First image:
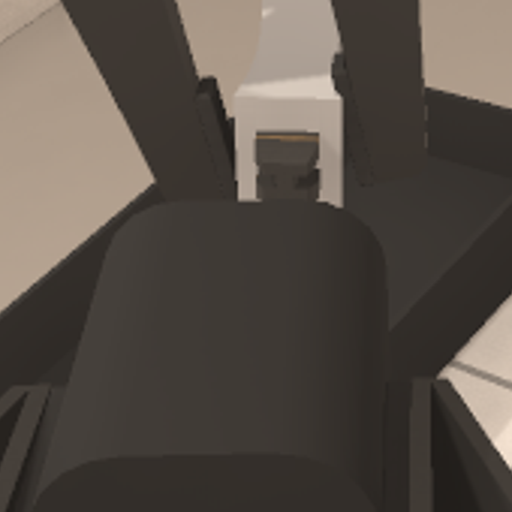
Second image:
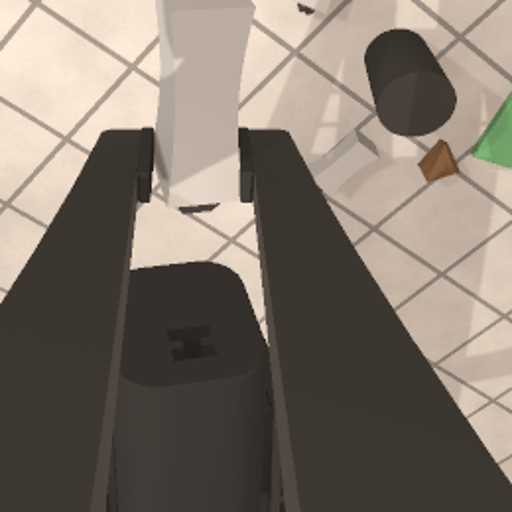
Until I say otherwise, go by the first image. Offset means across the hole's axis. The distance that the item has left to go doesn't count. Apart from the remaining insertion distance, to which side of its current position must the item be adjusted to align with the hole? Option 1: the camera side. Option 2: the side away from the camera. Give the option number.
1
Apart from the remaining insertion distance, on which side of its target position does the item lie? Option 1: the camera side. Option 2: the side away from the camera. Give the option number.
2
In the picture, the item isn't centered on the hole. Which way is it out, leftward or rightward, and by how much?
Rightward, 1.5 mm
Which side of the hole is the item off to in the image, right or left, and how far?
Right, 1.5 mm
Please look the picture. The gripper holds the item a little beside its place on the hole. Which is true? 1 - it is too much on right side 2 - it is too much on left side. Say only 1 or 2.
1
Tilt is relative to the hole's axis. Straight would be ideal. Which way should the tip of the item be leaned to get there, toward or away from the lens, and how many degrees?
Toward the lens, 2°
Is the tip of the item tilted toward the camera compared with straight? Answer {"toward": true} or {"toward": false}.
{"toward": false}
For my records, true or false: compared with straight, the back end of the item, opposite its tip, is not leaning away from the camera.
True
